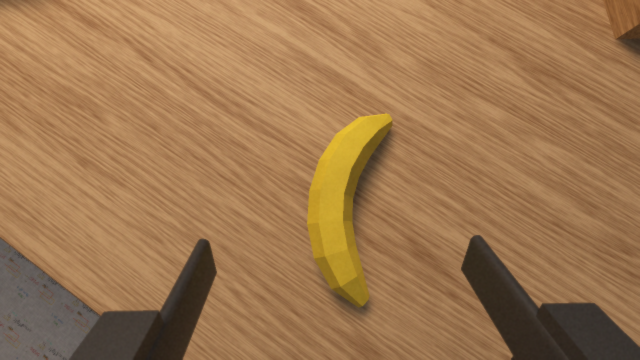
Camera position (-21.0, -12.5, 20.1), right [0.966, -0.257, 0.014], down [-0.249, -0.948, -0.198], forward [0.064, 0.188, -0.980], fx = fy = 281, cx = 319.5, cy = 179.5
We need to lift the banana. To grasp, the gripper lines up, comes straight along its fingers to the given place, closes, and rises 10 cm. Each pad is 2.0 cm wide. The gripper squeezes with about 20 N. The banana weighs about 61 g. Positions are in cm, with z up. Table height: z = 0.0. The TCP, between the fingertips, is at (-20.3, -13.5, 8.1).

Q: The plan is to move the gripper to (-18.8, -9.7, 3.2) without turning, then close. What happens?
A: It slips out as the fingers close.

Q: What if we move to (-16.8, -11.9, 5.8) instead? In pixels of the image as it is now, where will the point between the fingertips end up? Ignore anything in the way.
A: (392, 202)

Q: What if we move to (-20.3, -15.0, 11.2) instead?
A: (362, 311)

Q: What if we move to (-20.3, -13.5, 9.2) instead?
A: (342, 257)

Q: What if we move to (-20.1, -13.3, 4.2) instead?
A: (335, 246)

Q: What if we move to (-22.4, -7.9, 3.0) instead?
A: (275, 168)

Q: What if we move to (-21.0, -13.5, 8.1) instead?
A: (324, 260)

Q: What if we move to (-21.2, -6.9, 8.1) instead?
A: (280, 116)

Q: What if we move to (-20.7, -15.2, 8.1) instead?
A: (342, 300)
